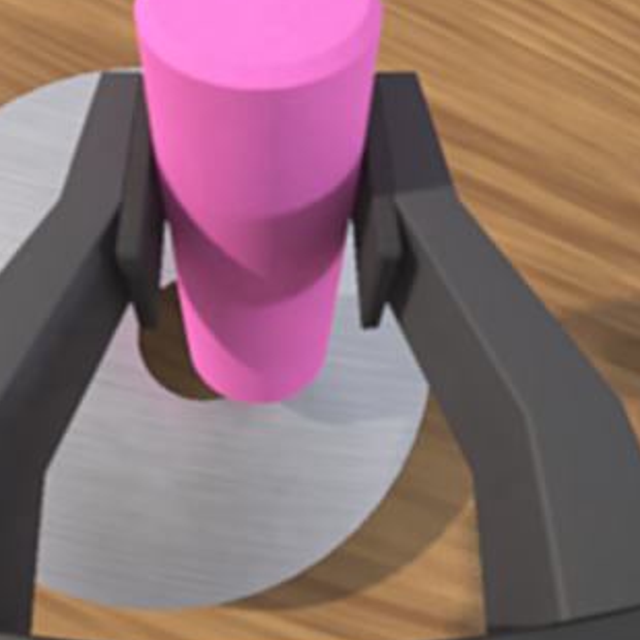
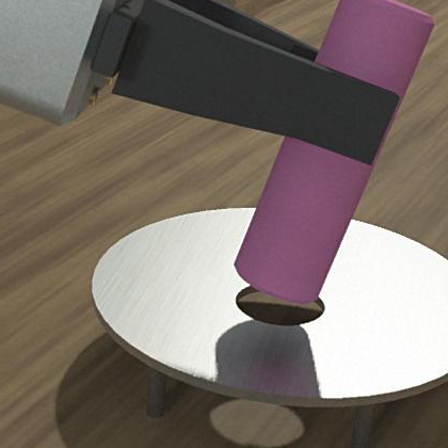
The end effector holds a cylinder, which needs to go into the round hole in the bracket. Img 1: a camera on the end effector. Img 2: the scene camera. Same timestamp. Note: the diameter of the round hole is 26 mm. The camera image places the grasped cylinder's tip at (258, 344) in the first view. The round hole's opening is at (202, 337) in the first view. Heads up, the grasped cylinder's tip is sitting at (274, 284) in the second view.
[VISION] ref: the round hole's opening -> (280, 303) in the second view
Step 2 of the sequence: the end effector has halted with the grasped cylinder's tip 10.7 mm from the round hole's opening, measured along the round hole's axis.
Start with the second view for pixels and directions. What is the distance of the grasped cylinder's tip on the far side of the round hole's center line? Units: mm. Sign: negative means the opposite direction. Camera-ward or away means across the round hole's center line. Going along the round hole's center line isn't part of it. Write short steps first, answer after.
Bottom at (274, 284), round hole at (280, 303)
Gap along the axis ≈ 10.7 mm
Pushed straight in, it lands at (270, 318)
Its miss has a component of 16.1 px towards the camera
Scale that way ≈ 1.69 px/mm
Offset = 16.1 / 1.69 = 9.5 mm
Answer: -9.5
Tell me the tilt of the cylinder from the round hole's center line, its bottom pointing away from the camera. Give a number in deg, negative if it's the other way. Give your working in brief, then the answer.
If it were straight, the cylinder would be seen about 63° from end-on
It's seen about 74° from end-on
Its back end leans 74 - 63 = 11° away from the camera, so its bottom points towards the camera
Answer: -11
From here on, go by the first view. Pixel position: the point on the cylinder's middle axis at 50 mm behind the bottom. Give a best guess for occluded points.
(258, 185)
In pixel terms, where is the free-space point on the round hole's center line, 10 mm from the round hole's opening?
(208, 329)
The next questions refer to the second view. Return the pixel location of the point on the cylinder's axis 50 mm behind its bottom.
(343, 118)
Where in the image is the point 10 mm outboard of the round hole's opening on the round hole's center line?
(283, 272)
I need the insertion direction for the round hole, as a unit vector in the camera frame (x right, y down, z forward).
[-0.05, 0.91, 0.42]
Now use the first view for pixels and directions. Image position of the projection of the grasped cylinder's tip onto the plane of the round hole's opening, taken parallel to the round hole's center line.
(249, 351)
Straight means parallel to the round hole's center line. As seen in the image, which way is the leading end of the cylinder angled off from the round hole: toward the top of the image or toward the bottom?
bottom
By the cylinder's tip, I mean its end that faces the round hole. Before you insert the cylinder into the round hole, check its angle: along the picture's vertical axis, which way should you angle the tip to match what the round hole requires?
Up
